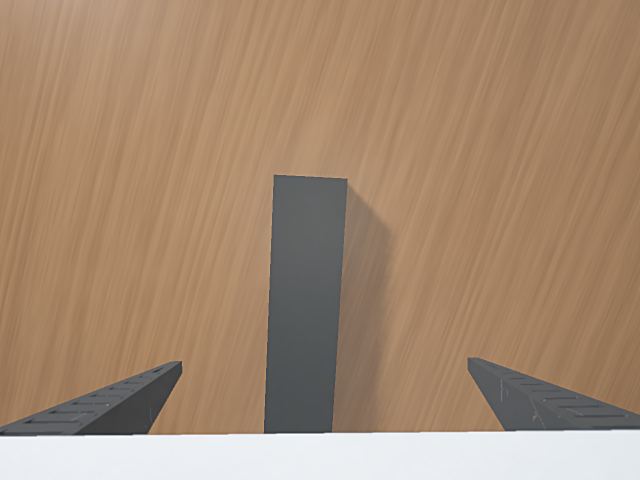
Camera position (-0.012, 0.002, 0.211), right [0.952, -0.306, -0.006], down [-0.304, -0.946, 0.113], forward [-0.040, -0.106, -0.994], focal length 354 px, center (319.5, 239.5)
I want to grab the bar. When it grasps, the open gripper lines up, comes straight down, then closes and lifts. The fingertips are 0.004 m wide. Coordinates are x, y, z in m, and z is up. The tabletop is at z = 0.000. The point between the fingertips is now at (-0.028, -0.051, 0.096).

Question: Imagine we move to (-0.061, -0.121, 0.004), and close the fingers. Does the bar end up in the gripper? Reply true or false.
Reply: true

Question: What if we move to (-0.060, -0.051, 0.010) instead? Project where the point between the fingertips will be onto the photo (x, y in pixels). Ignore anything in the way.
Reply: (271, 312)

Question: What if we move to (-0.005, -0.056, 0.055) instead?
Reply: (375, 317)

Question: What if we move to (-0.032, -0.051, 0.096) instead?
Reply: (314, 368)

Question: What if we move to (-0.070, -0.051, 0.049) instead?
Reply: (241, 344)

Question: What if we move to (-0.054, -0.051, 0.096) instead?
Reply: (253, 386)

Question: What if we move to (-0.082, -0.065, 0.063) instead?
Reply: (216, 392)

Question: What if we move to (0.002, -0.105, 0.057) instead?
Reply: (420, 412)
